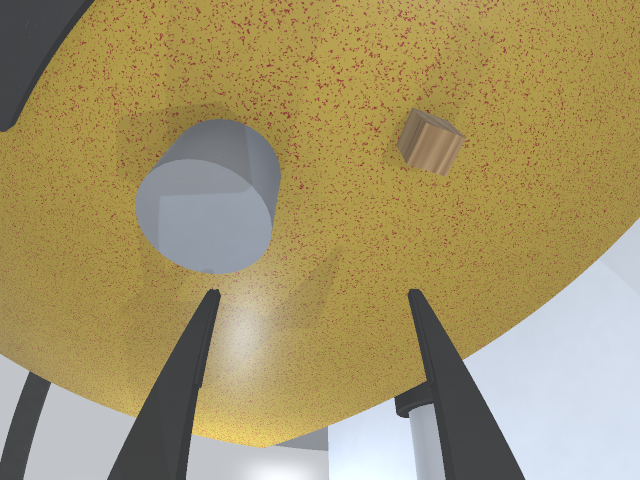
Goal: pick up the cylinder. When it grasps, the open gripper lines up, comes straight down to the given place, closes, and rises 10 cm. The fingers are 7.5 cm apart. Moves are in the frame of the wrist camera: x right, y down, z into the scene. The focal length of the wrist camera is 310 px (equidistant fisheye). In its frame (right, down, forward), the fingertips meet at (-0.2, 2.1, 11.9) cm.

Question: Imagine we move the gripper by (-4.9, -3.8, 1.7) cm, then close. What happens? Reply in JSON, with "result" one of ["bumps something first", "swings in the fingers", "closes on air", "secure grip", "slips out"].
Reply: {"result": "secure grip"}

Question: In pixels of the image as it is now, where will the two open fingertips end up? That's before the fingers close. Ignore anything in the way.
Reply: (140, 205) and (288, 201)

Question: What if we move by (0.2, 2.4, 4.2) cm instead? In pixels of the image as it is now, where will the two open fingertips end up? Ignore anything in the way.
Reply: (250, 323) and (389, 322)

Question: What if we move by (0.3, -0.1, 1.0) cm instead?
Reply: (233, 286) and (408, 285)
